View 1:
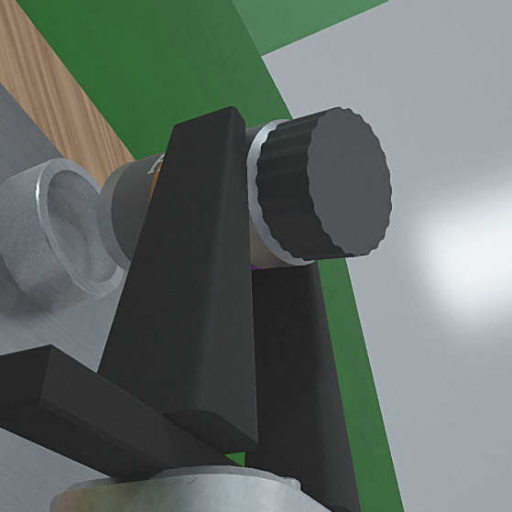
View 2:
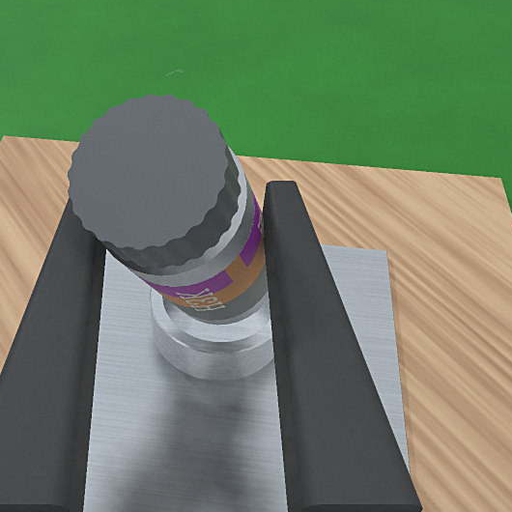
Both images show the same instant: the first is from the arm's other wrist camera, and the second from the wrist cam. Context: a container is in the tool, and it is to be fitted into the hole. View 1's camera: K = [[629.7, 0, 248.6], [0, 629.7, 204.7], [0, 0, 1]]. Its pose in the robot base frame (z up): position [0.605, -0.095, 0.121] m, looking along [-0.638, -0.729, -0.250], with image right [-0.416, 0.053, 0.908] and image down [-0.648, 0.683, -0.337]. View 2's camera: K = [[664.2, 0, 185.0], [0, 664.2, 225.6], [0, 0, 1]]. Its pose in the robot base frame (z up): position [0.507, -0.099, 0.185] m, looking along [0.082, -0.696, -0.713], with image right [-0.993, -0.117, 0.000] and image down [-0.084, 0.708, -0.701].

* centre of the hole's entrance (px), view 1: [85, 225]
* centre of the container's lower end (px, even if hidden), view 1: [142, 219]
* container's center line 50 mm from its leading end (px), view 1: [292, 192]
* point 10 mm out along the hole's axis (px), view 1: [117, 213]
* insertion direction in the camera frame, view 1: [-0.91, 0.34, 0.25]
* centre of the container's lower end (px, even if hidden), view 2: [222, 268]
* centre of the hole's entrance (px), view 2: [219, 294]
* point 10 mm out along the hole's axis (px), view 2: [220, 271]
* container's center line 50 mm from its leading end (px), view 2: [169, 199]
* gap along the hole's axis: 17.8 mm
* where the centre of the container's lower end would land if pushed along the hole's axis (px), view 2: [219, 310]
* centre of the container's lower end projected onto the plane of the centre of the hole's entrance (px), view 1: [84, 241]
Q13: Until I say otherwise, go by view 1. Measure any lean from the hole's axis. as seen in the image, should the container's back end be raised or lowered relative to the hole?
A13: it should be raised.
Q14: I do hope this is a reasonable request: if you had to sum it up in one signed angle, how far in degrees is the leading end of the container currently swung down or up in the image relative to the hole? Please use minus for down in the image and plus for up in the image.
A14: +6°
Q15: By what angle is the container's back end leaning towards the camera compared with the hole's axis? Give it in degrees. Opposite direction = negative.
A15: 28
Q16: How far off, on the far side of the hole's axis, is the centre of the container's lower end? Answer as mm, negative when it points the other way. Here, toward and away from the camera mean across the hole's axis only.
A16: -3.9
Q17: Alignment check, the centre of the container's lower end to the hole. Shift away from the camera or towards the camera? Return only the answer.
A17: away
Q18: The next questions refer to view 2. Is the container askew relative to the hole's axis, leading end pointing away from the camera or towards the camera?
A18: away
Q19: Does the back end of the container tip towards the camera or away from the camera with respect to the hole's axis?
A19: towards
